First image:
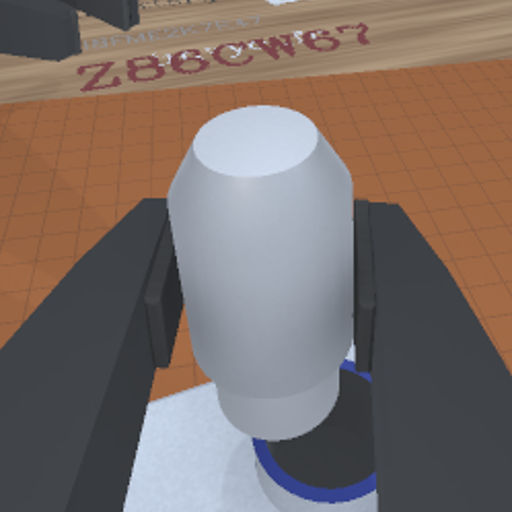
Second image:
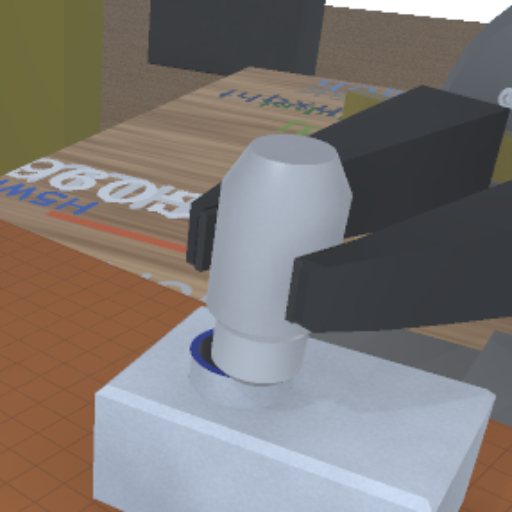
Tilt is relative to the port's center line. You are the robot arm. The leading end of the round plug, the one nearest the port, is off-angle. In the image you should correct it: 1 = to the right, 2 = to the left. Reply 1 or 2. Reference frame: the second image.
1
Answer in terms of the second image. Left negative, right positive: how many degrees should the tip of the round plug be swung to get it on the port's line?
2°
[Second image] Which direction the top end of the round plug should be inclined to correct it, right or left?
It should be inclined to the left.
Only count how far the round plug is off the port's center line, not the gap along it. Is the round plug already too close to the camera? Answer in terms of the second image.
Yes
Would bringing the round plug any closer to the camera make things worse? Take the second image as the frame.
Yes
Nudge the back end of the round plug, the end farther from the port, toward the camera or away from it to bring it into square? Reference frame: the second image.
Away from it
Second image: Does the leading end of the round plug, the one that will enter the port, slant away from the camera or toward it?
away
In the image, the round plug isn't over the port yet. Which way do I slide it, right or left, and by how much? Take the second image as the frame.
Left, 2.5 mm
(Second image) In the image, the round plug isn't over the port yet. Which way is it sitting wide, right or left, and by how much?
Right, 2.5 mm
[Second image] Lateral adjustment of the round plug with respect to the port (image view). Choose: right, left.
Left
